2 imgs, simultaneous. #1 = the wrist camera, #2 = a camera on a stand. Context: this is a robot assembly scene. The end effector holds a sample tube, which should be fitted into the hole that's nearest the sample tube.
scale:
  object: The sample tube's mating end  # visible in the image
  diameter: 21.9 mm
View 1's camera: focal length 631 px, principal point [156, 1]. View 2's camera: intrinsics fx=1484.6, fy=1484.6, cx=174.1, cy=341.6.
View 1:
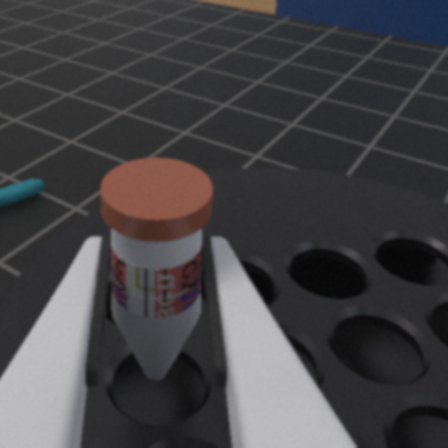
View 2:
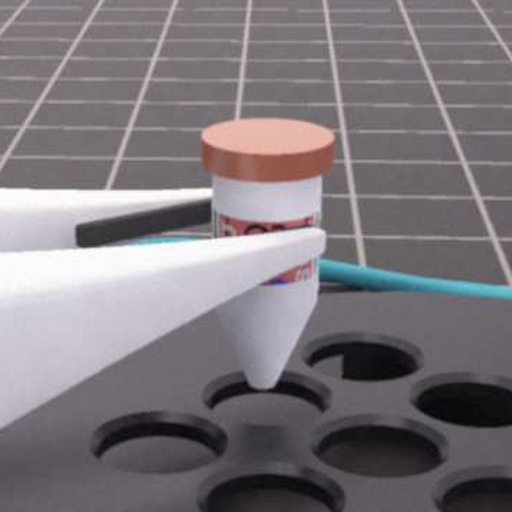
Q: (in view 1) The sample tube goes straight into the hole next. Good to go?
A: Yes. It's lined up and straight, so guide it straight in.
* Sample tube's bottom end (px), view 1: [155, 371]
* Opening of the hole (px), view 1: [158, 377]
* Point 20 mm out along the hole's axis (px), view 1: [158, 314]
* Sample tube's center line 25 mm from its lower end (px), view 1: [156, 290]
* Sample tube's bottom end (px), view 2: [262, 383]
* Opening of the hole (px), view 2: [267, 396]
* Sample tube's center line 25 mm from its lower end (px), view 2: [264, 273]
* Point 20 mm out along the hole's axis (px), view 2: [268, 309]
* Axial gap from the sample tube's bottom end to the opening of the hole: 3 mm
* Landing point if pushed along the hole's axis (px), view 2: [262, 395]
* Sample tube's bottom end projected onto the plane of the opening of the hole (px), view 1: [155, 380]
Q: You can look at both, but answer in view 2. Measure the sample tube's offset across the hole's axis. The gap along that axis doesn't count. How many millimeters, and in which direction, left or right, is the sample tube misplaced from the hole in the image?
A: 1 mm, left
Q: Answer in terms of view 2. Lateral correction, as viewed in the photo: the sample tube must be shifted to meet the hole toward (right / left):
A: Right
